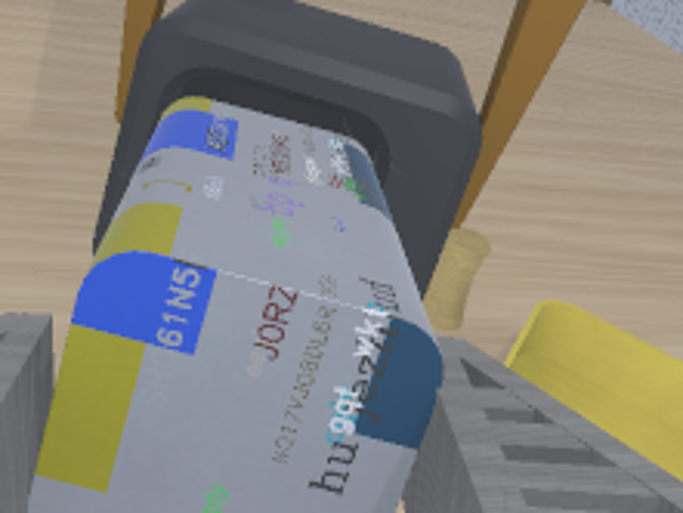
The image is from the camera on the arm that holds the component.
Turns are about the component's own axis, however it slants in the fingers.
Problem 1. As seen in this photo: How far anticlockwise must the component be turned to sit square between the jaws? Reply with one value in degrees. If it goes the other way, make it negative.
13
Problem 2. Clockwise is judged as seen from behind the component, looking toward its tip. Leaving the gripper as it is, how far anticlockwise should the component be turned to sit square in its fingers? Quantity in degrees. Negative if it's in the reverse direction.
13
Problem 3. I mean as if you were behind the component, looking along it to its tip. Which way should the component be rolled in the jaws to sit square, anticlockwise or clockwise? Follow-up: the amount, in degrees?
13 degrees anticlockwise
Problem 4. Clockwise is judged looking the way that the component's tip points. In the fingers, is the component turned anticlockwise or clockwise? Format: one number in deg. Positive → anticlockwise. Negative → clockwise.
-13
